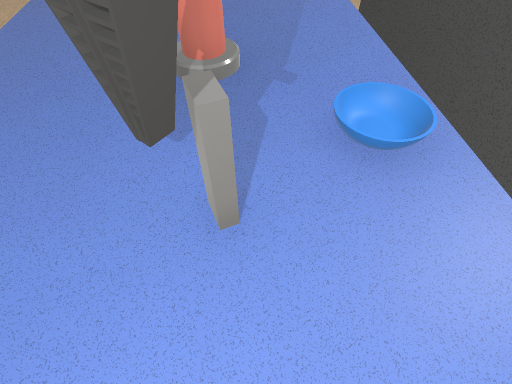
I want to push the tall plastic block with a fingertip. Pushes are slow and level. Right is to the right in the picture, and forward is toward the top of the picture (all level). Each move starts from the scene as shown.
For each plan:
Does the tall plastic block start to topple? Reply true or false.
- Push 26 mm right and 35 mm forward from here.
true
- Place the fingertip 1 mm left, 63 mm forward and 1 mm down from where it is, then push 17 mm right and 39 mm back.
true
